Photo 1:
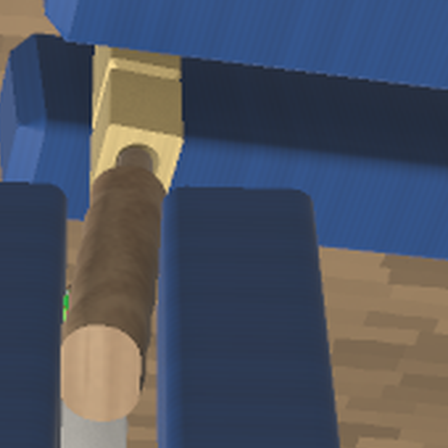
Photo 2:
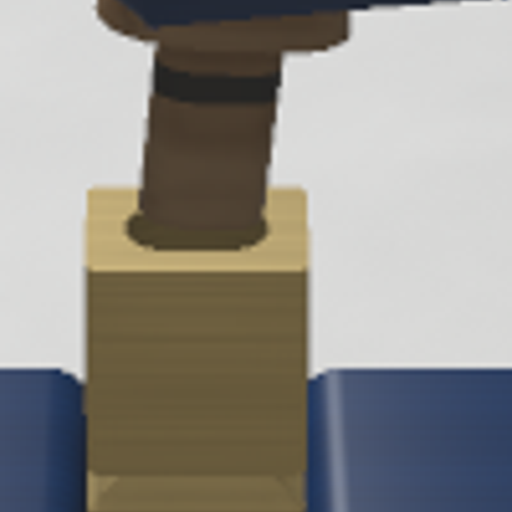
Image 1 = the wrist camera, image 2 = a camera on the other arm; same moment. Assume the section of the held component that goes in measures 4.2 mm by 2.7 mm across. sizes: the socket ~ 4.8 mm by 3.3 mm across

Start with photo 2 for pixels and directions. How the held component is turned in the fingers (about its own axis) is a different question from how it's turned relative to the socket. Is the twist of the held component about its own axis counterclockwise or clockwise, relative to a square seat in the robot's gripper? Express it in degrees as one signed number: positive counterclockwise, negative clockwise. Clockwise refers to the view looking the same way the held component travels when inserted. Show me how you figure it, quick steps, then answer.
Across its leading end, its midline runs from (138, 213) to (261, 216)
Square in the fingers, that would run from (138, 213) to (261, 216)
So it's rolled about 0°
Final answer: 0
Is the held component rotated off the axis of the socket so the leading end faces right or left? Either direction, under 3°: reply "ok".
left
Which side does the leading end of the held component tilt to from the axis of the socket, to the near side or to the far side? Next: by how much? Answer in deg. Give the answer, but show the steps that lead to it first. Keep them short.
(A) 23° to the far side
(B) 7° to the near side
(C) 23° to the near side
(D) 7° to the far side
If it were straight, the held component would be seen about 62° from end-on
It's seen about 69° from end-on
Its back end leans 69 - 62 = 7° to the far side, so its leading end points to the near side
Final answer: B
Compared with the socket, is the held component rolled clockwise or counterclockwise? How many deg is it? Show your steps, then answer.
Across its leading end, its midline runs from (138, 213) to (261, 216)
Matched to the socket, that would run from (137, 208) to (262, 221)
So it's rolled about 11° counterclockwise
Final answer: counterclockwise, 11°
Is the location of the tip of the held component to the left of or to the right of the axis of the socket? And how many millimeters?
right, 0.1 mm
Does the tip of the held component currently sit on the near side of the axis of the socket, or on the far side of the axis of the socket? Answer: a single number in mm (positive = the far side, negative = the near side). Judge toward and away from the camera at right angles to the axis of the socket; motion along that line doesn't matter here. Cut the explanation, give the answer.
0.1
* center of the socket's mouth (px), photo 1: (135, 168)
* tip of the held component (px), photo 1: (135, 170)
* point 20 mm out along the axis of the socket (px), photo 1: (135, 340)
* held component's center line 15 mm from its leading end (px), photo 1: (117, 273)
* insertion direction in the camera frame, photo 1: [0.02, -0.61, 0.79]
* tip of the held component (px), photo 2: (200, 215)
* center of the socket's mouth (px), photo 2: (196, 227)
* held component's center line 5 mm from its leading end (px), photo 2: (217, 71)
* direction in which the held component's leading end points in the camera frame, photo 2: [-0.11, 0.91, 0.41]
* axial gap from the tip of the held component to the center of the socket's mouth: 0.4 mm
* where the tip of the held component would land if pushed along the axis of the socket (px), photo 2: (200, 226)
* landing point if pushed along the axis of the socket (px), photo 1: (135, 167)
